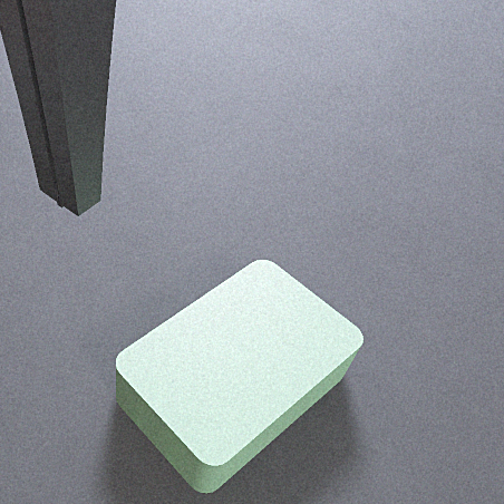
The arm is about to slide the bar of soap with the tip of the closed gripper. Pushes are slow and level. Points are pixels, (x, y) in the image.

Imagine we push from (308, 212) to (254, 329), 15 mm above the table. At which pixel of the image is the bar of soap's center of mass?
(236, 366)

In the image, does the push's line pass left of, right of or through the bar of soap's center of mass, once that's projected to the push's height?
Through it

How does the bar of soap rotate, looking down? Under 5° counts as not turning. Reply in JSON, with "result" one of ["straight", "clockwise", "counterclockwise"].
{"result": "straight"}
